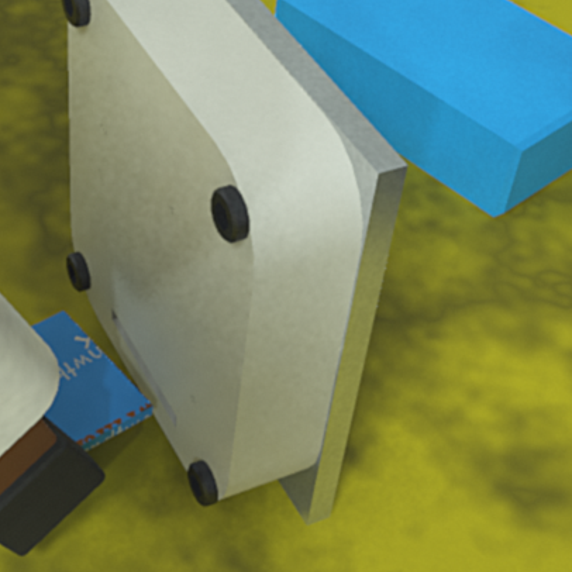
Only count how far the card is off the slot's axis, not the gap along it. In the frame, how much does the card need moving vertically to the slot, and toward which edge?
2.4 mm, toward the bottom edge
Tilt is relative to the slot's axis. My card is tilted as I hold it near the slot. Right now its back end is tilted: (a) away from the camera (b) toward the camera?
b
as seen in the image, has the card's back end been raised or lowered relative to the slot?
it's been lowered.
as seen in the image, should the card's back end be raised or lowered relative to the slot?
it should be raised.
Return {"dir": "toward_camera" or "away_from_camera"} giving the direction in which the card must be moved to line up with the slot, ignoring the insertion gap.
{"dir": "toward_camera"}
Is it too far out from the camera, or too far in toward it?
Too far out from the camera, 3.4 mm.
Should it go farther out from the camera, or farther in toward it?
Farther in toward the camera, 3.4 mm.
